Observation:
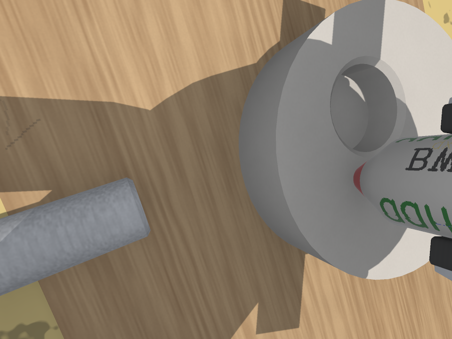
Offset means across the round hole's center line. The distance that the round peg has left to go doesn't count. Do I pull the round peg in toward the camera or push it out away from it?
Push it out away from the camera, 4.8 mm.
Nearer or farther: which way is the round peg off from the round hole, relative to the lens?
Nearer
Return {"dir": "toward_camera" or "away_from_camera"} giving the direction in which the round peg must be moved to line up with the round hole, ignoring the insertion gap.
{"dir": "away_from_camera"}
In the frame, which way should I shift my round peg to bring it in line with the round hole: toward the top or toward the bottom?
top
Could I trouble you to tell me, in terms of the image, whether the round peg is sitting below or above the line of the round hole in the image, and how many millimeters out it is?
Below, 24.2 mm
